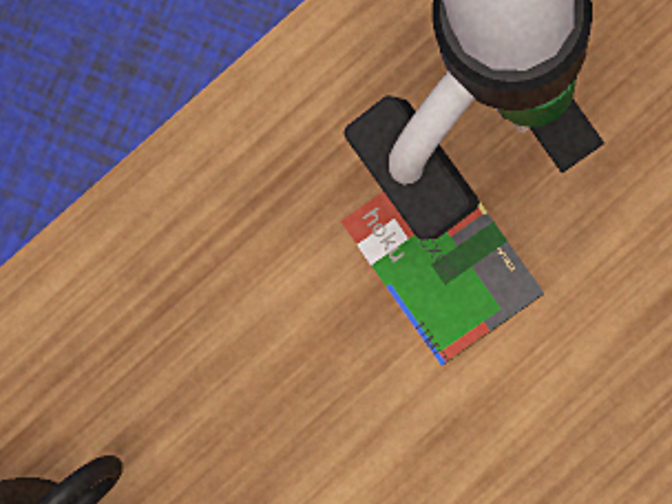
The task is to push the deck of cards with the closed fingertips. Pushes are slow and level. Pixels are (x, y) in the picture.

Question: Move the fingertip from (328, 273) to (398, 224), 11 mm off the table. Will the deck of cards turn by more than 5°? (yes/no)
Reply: yes
